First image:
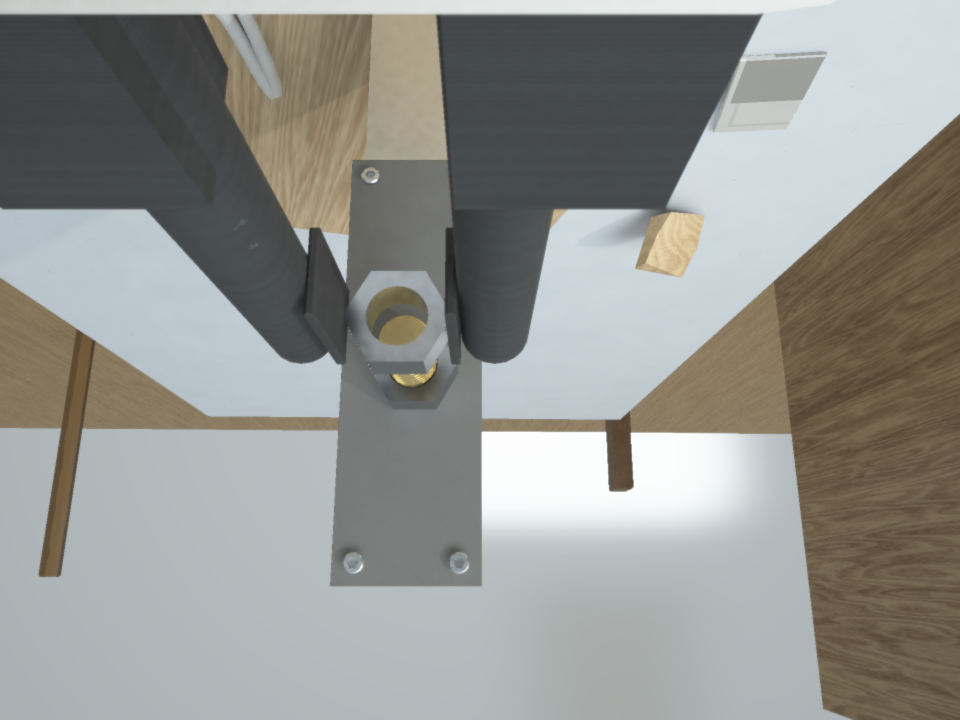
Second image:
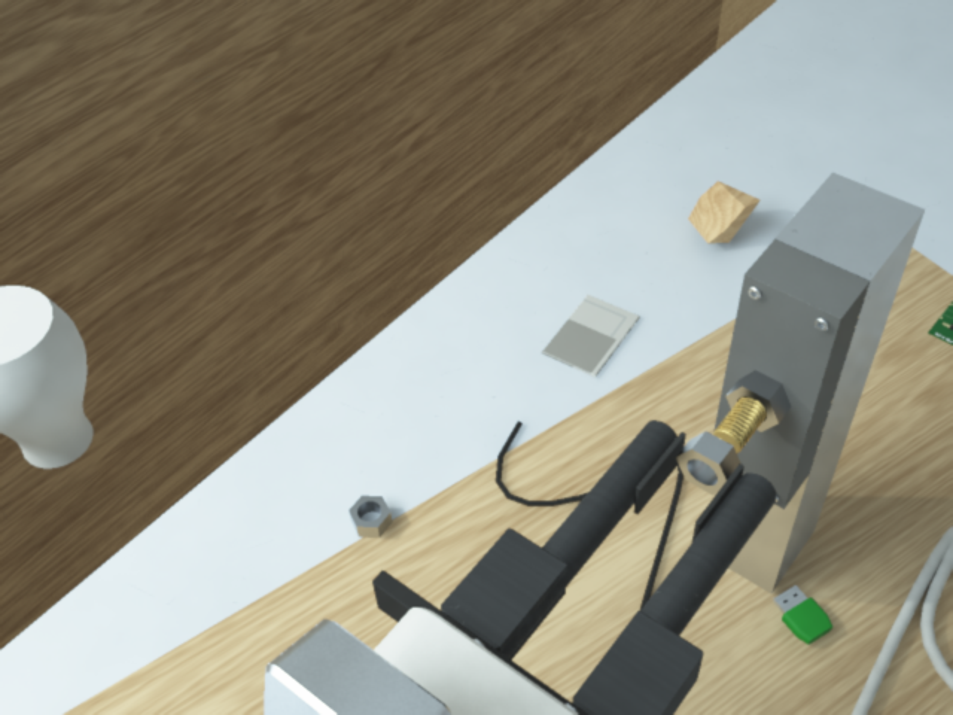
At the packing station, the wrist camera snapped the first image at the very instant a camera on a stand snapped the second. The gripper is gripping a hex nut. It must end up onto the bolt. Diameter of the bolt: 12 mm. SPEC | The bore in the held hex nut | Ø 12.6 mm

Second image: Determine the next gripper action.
It's lined up and straight, so push it straight on.
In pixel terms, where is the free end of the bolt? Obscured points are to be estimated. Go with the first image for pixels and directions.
(404, 339)
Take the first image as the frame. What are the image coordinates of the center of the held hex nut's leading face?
(402, 331)
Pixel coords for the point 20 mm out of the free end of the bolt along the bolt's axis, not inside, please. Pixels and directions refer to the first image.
(394, 308)
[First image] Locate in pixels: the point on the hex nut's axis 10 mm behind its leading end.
(397, 315)
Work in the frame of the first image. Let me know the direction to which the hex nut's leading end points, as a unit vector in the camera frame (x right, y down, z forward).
[0.00, 0.28, 0.96]
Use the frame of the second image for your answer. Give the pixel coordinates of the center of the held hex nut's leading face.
(716, 453)
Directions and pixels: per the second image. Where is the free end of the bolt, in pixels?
(726, 442)
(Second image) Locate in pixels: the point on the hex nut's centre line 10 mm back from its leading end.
(702, 472)
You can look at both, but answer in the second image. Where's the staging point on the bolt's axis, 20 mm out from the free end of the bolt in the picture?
(697, 479)
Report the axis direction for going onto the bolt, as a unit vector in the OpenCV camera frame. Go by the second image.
[0.62, -0.61, 0.50]
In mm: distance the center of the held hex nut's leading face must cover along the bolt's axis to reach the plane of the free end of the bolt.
7 mm
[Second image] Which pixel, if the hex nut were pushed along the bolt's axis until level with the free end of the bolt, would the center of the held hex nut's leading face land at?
(725, 442)
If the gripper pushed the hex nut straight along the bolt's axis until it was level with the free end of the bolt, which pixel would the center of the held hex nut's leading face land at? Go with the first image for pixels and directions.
(404, 340)
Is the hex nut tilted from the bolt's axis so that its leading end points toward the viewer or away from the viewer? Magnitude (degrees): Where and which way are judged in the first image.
0 degrees
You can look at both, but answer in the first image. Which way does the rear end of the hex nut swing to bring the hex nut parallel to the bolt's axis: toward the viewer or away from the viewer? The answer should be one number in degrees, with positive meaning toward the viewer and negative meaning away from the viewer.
0
